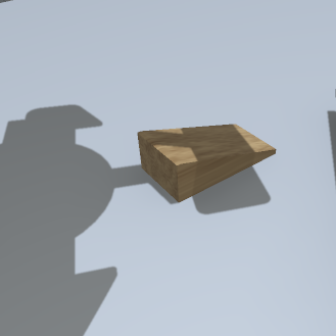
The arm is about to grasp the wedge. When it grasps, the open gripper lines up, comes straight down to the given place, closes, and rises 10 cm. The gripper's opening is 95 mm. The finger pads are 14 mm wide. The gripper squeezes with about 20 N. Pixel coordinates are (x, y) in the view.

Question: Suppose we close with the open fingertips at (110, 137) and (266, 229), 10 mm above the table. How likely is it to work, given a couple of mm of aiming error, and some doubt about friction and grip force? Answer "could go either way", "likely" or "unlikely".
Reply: likely
